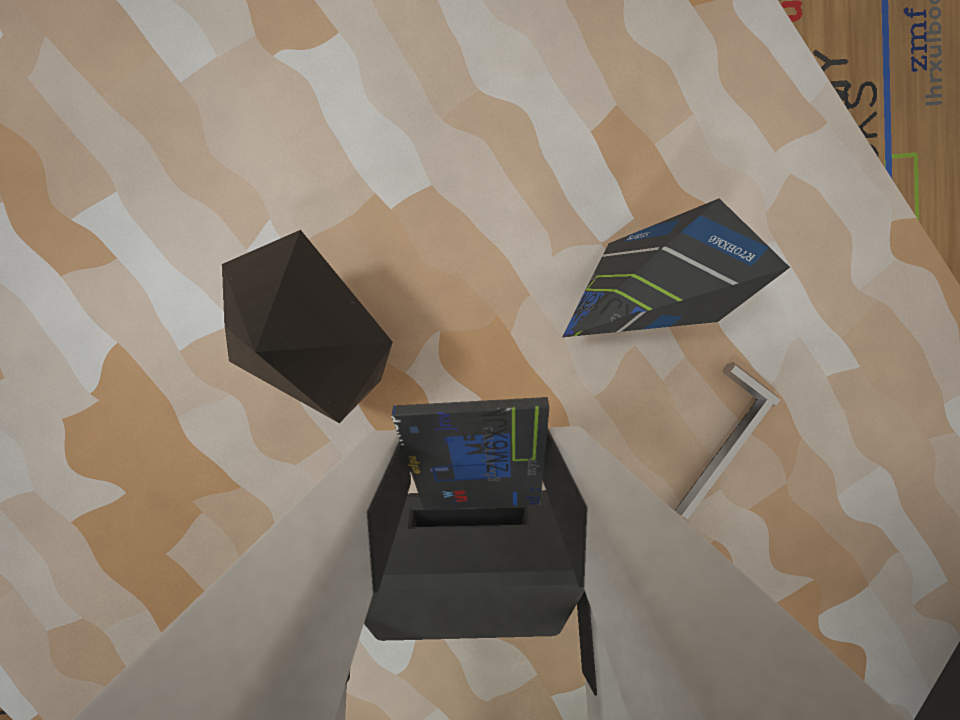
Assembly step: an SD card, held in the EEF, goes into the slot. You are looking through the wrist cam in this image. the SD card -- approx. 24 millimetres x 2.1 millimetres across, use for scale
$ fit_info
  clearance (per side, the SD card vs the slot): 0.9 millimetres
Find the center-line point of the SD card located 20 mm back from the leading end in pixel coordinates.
[475, 449]
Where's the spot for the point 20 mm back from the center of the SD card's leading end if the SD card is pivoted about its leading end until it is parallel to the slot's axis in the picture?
[481, 449]
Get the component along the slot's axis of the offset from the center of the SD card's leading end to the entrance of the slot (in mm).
9.7 mm
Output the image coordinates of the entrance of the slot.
[468, 516]
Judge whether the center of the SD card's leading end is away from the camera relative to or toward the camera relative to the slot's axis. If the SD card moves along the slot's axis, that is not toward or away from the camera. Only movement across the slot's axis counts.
Toward
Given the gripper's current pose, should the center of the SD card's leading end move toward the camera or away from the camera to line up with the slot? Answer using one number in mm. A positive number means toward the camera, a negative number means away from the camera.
-1.6
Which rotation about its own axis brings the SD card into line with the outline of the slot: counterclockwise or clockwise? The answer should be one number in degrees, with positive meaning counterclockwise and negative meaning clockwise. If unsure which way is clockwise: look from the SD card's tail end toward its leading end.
0
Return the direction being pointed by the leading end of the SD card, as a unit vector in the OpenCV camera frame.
[0.06, 0.71, 0.70]
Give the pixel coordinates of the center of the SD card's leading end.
[481, 502]
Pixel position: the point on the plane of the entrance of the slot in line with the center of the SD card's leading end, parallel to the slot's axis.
[481, 522]
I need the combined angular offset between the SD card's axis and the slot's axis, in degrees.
3°
